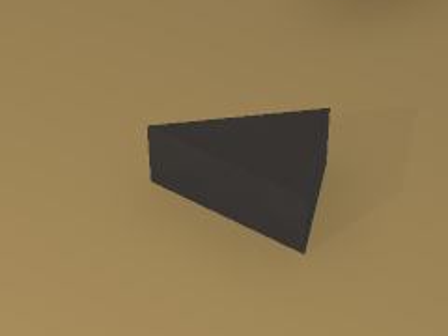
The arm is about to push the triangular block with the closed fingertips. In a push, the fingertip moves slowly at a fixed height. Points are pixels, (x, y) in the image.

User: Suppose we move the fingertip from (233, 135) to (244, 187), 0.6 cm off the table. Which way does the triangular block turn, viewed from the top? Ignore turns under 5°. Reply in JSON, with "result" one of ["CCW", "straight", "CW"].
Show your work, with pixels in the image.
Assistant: In the image, it goes mostly down.
The center of mass is at (260, 171). Projected to the push's height, it's at (260, 189).
The push's line passes left of the center of mass.
Pushing down, left of the center of mass, turns it counterclockwise.
Answer: {"result": "CCW"}
